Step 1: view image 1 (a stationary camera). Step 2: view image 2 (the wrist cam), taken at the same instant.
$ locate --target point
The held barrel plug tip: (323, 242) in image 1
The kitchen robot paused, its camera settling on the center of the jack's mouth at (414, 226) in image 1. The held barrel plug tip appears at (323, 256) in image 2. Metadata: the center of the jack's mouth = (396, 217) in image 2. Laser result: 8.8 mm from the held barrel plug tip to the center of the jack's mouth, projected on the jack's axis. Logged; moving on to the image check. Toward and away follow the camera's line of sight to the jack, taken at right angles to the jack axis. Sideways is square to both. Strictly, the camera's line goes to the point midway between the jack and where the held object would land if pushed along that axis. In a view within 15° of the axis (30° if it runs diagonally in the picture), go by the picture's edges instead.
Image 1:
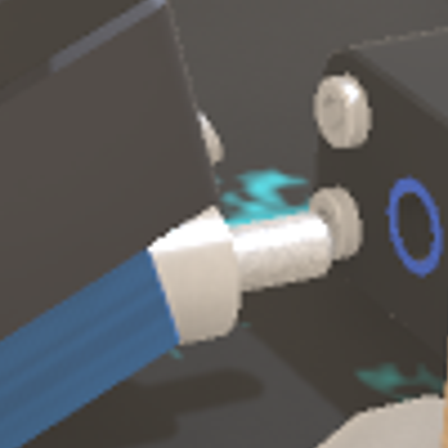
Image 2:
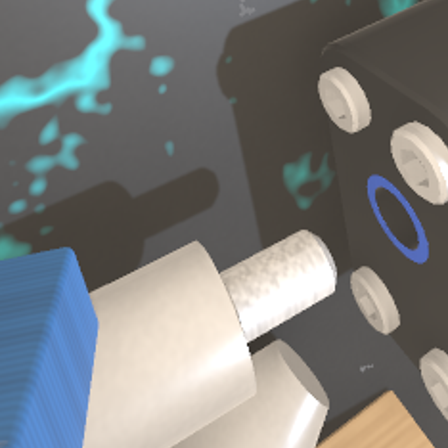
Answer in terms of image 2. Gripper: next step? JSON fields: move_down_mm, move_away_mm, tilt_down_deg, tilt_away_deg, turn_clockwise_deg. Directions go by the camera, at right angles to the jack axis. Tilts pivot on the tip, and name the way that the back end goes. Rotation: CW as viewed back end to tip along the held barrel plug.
{"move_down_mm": 0.3, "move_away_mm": 0.5, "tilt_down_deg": 1, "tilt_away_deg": 2, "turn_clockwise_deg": 0}
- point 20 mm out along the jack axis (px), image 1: (210, 271)
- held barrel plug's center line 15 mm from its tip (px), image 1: (163, 273)
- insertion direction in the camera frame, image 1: [0.86, -0.23, 0.46]
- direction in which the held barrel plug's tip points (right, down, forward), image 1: [0.88, -0.21, 0.43]
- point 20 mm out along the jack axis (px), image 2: (221, 322)
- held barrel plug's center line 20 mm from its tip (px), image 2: (126, 366)
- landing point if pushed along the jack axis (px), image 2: (395, 213)
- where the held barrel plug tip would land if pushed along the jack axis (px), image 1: (411, 223)
